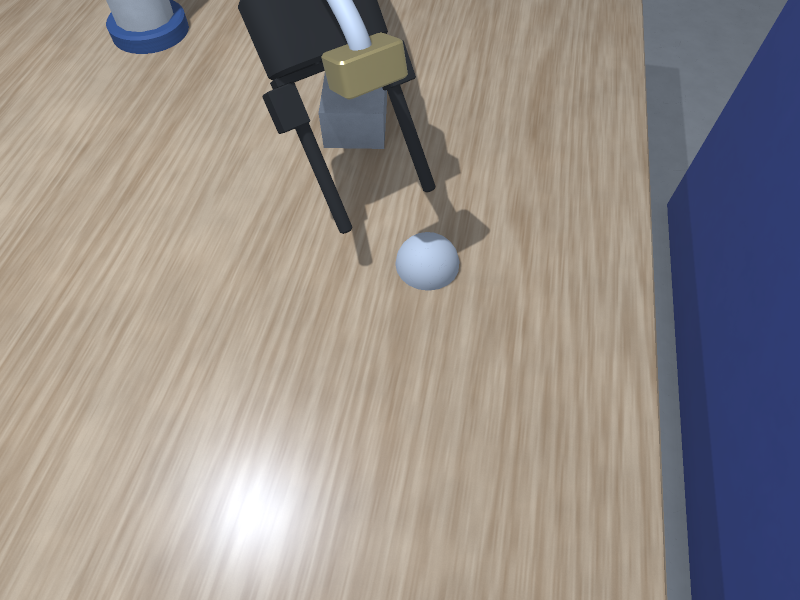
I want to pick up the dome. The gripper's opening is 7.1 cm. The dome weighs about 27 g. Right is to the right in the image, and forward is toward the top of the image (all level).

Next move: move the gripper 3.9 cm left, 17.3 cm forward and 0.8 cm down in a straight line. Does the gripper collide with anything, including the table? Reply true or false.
true
